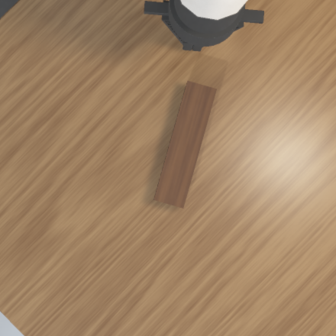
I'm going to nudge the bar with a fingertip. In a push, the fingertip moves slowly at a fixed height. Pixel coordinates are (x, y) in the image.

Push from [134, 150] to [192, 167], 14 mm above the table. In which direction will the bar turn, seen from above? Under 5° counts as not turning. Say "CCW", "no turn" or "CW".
CCW
